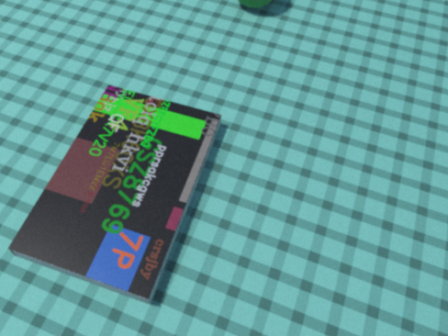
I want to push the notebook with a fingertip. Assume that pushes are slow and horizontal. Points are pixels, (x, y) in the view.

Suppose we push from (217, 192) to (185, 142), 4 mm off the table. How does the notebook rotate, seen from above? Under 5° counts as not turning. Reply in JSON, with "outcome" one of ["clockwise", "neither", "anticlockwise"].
{"outcome": "anticlockwise"}
